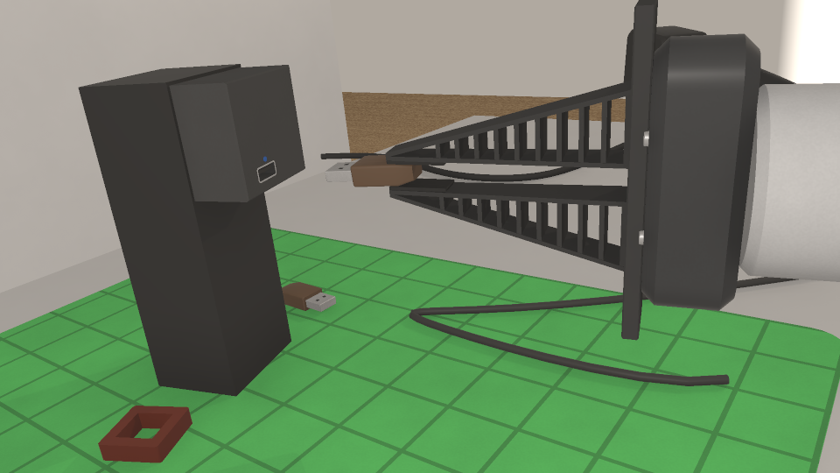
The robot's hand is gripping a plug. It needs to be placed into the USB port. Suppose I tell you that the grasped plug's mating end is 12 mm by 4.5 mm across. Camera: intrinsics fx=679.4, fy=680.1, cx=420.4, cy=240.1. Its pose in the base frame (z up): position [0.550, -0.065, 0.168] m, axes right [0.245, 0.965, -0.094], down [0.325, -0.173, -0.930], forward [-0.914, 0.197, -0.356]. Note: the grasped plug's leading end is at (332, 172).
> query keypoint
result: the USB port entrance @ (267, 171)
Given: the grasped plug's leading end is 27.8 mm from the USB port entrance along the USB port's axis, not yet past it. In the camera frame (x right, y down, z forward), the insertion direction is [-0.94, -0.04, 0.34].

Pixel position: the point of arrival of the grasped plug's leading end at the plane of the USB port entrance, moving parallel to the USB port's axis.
(272, 172)

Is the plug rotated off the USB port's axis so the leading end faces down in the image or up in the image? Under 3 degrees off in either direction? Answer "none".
none

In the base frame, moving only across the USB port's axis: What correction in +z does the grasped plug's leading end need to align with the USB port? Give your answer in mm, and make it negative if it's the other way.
1

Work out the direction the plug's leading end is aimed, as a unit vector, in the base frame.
[-0.55, -0.84, -0.03]

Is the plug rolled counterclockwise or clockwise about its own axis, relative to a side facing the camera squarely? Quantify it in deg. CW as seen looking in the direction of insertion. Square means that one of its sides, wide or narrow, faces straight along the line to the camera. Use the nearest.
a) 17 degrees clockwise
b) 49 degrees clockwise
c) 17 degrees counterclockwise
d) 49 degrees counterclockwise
c

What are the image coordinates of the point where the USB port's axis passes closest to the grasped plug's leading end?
(327, 171)

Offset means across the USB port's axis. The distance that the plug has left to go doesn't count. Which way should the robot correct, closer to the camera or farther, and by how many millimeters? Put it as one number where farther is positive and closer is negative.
-4 mm

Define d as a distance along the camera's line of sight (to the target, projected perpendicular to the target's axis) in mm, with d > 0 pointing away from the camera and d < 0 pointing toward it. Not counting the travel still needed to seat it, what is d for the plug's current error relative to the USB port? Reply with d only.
4

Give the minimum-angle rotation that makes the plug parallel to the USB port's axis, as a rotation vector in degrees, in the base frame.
[-2, 1, 0]

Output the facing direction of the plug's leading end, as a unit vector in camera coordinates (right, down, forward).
[-0.94, 0.00, 0.35]

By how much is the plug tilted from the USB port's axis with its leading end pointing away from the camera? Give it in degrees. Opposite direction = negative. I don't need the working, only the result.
0

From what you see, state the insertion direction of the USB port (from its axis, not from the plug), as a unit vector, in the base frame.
[-0.55, -0.83, 0.00]

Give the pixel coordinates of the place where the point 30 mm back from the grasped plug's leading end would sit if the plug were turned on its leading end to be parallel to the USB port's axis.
(401, 172)
